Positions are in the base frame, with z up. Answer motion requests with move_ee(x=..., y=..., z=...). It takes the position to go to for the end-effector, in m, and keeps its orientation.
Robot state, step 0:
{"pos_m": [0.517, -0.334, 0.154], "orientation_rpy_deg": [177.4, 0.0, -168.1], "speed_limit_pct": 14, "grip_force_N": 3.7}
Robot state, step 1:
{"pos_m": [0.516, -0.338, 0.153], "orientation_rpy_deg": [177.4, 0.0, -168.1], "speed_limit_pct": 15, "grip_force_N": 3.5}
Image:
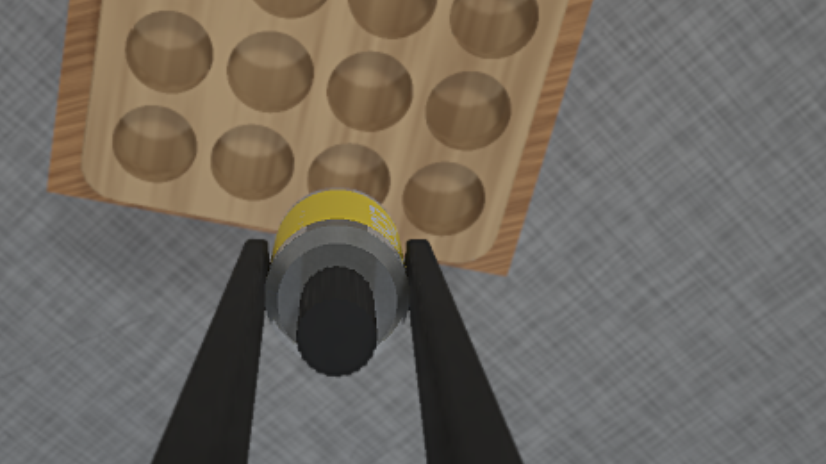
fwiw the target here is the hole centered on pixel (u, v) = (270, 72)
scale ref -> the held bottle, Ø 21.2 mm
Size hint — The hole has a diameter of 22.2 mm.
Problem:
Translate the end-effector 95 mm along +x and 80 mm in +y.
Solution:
move_ee(x=0.611, y=-0.258, z=0.153)
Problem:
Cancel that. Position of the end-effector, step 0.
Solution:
[0.517, -0.334, 0.154]
